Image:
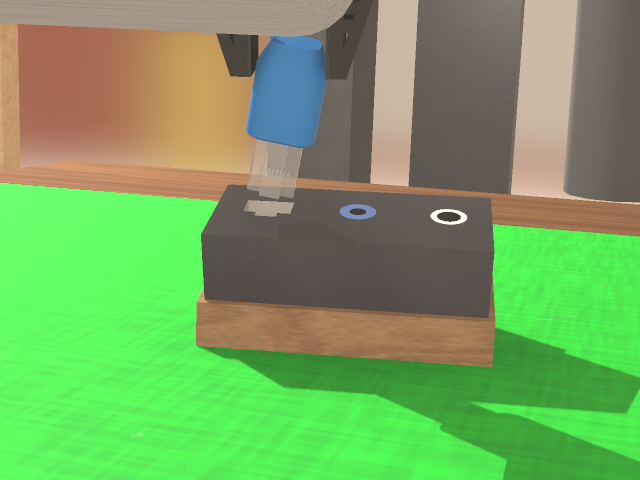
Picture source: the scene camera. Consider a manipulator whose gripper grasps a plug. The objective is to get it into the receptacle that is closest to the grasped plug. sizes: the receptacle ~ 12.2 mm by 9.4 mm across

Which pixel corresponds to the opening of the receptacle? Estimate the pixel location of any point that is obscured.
(268, 206)
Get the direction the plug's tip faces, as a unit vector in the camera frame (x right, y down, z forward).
[-0.18, 0.87, 0.46]
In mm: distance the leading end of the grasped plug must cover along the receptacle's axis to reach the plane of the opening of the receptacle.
6.4 mm
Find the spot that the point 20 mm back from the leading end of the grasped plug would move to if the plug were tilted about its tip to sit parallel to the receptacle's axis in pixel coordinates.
(269, 112)
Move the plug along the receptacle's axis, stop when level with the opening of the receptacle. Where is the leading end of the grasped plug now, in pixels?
(271, 212)
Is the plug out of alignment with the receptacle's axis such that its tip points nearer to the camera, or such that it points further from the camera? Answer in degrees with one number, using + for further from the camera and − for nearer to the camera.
3
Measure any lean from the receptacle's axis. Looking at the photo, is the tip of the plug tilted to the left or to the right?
To the left.
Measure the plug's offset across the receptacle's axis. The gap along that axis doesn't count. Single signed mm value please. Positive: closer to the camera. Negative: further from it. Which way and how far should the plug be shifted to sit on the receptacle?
-3.3
